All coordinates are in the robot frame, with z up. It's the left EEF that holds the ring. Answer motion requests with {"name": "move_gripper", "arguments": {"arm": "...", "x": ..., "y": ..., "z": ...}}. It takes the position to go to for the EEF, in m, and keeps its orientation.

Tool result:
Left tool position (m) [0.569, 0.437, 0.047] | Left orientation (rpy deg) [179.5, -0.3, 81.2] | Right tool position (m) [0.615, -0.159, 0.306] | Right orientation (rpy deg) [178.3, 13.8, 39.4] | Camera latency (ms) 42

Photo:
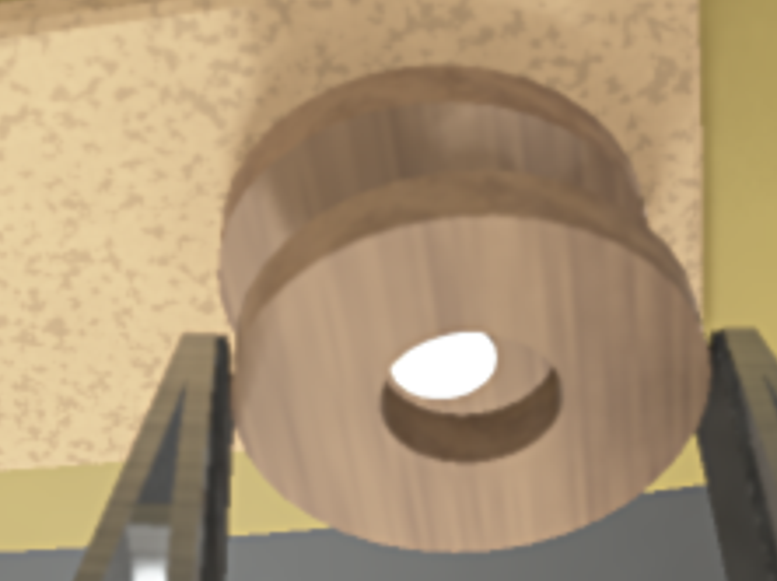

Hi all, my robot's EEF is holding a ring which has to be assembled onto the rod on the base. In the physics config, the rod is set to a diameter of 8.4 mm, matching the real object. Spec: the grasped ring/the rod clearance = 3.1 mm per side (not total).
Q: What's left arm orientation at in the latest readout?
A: [179.5, -0.3, 81.2]
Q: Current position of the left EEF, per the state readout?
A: [0.569, 0.437, 0.047]
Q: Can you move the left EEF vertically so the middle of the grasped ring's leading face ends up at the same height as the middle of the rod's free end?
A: {"name": "move_gripper", "arguments": {"arm": "left", "x": 0.569, "y": 0.437, "z": 0.047}}
